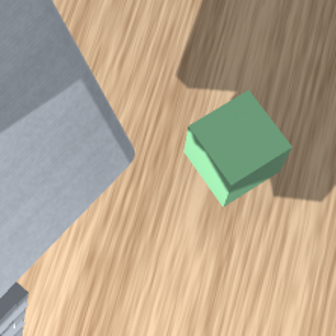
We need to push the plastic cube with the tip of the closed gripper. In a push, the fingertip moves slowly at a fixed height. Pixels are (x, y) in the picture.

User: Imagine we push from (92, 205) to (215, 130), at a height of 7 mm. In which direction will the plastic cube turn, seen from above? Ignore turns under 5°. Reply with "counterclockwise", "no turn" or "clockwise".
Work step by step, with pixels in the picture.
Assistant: In the picture, it goes mostly right.
The center of mass is at (235, 149). Projected to the push's height, it's at (233, 154).
The push's line passes above the center of mass.
Pushing right, above the center of mass, turns it clockwise.
Answer: clockwise
